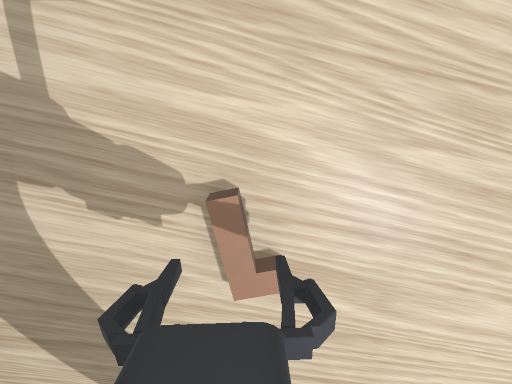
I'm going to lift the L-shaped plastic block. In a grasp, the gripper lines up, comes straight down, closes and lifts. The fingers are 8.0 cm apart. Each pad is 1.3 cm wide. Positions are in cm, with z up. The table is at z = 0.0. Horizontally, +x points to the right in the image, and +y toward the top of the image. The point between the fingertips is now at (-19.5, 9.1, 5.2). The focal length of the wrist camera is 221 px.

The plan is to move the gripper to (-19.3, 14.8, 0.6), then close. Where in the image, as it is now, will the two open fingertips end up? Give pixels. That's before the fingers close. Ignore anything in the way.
(191, 185) and (274, 183)

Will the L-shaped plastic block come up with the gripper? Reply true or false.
false

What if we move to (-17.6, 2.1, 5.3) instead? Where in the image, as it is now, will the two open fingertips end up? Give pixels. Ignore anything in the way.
(208, 328) and (293, 325)

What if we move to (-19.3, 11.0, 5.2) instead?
(181, 246) and (279, 243)

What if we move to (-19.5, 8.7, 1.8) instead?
(192, 247) and (272, 245)

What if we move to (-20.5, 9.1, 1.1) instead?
(184, 240) and (262, 237)
